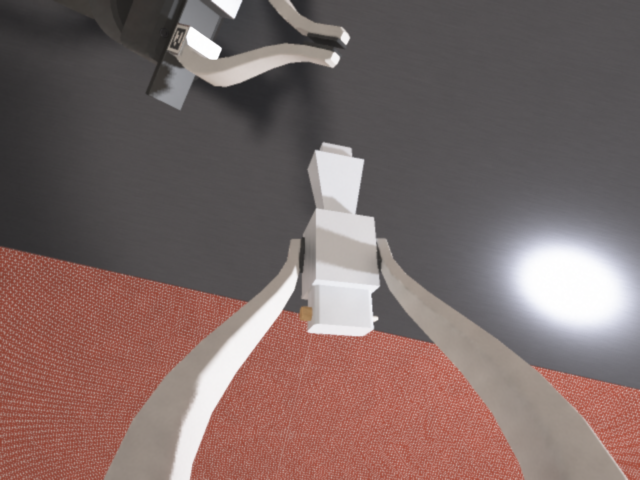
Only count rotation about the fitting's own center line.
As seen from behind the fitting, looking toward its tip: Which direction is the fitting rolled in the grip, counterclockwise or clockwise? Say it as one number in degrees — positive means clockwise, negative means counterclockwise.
17
